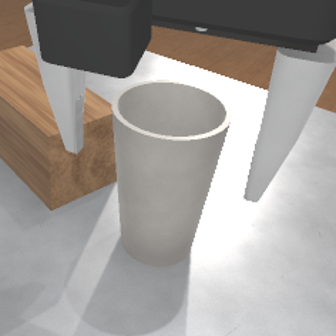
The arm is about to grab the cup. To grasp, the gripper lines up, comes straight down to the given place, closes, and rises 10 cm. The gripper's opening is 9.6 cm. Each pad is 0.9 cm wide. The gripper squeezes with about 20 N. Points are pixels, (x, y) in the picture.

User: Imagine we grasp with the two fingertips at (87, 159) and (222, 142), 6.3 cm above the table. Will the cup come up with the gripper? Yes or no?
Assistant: Yes
